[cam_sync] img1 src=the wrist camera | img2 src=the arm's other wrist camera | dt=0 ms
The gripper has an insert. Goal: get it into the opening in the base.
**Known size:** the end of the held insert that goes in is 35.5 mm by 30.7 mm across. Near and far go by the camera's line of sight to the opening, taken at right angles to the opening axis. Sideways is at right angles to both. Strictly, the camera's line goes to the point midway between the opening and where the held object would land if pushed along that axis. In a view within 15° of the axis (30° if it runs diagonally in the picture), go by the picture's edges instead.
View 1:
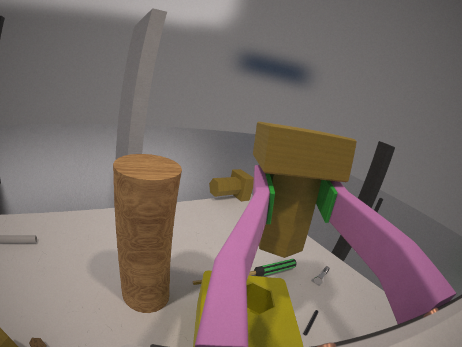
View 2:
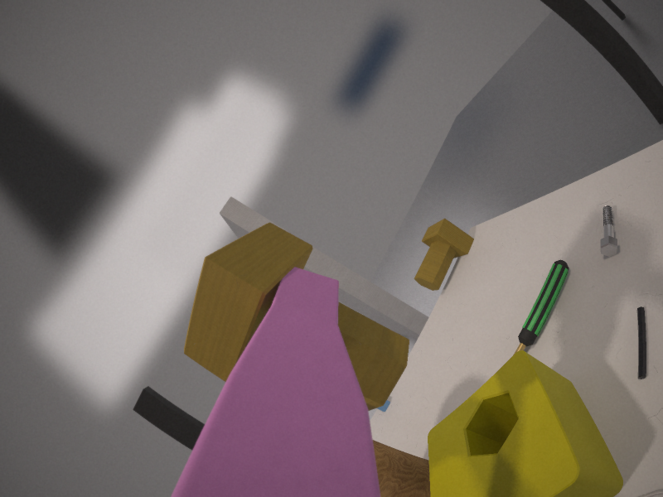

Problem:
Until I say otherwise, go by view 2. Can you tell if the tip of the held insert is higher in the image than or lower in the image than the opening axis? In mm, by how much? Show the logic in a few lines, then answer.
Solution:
Tip at [388, 376], opening at [488, 424]
Gap along the axis ≈ 61.9 mm
Pushed straight in, it lands at [488, 424]
Its miss has a component of 0.1 px toward the top of the picture
Scale that way ≈ 2.02 px/mm
Offset = 0.1 / 2.02 = 0.0 mm
Answer: 0.0 mm

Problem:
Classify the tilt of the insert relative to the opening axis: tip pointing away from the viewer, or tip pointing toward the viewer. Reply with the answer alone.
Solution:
toward

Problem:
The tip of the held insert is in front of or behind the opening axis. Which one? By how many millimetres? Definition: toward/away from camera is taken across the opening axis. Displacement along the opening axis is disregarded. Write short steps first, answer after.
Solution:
View 2: tip at [388, 376], opening at [488, 424]
View 1: tip at [279, 243], opening at [255, 297]
Let g be the gap along the axis, d the offset away from view 2's camera, and s the offset downward in view 2
s ≈ 0.0 mm
In view 2 it looks 46.2 mm out along the axis: 0.74 g + 0.67 d = 46.2
In view 1 it looks -0.2 mm across the axis (right is positive): -0.88 d - 0.48 s = -0.2
Solving: g = 62.2 mm, d = 0.2 mm
Answer: behind, 0.2 mm

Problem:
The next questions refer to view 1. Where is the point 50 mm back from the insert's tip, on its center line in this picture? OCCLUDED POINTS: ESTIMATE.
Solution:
[293, 175]

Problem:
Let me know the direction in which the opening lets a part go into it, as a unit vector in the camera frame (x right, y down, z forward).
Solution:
[-0.21, 0.92, 0.34]

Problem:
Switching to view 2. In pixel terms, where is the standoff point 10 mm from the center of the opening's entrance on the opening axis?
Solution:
[475, 418]

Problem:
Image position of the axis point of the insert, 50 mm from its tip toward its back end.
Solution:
[283, 319]

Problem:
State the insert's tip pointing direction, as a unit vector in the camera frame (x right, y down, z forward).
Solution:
[0.87, 0.48, -0.09]

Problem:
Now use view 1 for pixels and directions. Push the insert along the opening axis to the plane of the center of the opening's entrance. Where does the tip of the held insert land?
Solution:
[255, 297]

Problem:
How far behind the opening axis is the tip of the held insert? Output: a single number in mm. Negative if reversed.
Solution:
0.1

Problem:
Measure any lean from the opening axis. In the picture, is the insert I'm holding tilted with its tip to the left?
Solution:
No
